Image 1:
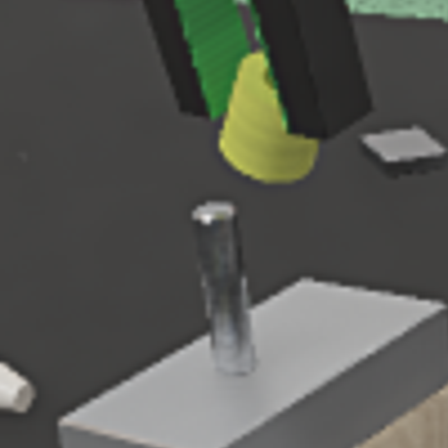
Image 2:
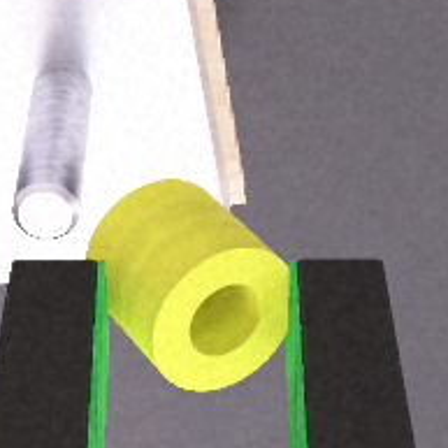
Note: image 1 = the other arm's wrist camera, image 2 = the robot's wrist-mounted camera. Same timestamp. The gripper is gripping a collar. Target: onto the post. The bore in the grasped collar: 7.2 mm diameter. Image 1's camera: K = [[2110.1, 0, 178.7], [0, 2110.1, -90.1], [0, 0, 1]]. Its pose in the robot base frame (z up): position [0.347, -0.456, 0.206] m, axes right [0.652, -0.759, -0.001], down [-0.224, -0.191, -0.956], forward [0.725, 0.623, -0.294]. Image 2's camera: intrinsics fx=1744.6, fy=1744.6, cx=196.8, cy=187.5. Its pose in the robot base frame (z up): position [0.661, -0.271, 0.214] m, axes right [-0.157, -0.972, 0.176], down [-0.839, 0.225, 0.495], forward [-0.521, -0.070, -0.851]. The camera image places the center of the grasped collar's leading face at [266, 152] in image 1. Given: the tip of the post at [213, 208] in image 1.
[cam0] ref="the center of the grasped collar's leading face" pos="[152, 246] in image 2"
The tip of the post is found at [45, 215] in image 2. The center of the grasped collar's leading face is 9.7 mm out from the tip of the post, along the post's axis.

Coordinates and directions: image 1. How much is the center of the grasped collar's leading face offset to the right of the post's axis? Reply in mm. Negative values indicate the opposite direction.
9.0
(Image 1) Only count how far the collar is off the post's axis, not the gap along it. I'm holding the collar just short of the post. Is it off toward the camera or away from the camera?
It's off toward the camera.
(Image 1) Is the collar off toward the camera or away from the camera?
toward the camera
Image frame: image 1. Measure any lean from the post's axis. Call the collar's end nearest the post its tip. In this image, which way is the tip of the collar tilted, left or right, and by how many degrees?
Left, 18 degrees
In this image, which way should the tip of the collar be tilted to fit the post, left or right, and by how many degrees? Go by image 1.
Right, 18 degrees
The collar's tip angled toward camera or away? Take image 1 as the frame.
away
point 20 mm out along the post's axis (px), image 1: [195, 82]
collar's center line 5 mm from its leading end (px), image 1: [273, 125]
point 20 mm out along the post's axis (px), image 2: [28, 339]
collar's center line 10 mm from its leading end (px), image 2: [205, 300]
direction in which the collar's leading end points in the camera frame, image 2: [-0.48, -0.45, 0.75]
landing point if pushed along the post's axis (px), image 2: [155, 190]
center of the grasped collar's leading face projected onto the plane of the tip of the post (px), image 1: [274, 214]
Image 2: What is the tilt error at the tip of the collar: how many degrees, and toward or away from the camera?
4° away from the camera
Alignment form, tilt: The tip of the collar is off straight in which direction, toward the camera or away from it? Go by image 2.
The tip is off straight by 4° away from the camera.
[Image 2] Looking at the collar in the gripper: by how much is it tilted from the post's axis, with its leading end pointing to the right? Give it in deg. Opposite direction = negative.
-29
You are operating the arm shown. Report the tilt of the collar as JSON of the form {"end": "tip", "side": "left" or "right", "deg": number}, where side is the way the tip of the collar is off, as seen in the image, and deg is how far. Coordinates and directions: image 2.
{"end": "tip", "side": "left", "deg": 29}
